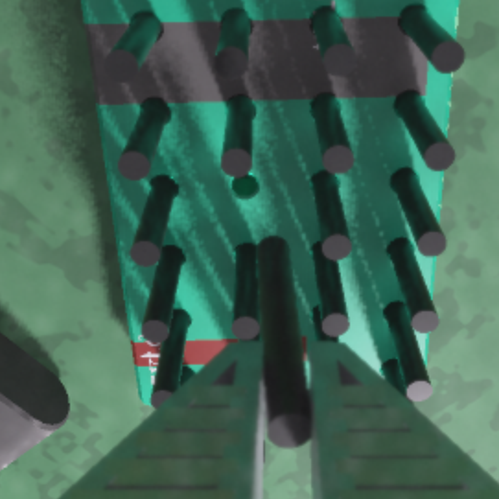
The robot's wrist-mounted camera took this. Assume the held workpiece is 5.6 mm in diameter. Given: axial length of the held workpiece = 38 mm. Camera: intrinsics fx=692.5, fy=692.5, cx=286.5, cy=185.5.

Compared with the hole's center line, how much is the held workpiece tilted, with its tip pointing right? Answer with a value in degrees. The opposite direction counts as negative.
-2.3
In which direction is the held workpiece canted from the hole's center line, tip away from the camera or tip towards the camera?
towards
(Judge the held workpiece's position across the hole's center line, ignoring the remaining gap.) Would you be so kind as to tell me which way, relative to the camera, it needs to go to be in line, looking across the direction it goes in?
Away from the camera
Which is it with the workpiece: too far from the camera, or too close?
Too close to the camera, 8.8 mm.
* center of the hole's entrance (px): (244, 185)
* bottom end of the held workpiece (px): (272, 250)
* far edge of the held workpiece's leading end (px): (272, 264)
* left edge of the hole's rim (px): (231, 185)
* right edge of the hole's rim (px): (257, 186)
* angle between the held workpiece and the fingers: 5.8°
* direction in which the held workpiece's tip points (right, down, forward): [-0.07, -0.47, 0.88]
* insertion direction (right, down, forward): [-0.03, -0.44, 0.90]
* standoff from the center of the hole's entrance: 41.9 mm
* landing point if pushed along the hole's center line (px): (269, 150)
